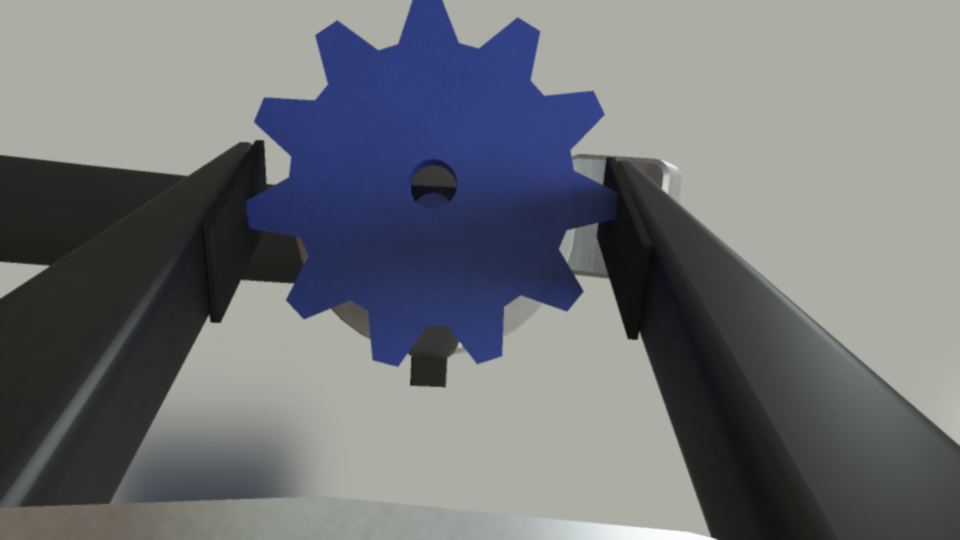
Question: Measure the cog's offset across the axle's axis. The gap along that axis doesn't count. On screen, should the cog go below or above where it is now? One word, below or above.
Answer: below
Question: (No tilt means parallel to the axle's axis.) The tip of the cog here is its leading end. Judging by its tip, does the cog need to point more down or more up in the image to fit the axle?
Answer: down
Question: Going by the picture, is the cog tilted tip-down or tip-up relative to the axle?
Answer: tip-up
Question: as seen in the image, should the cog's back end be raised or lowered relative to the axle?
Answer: it should be raised.
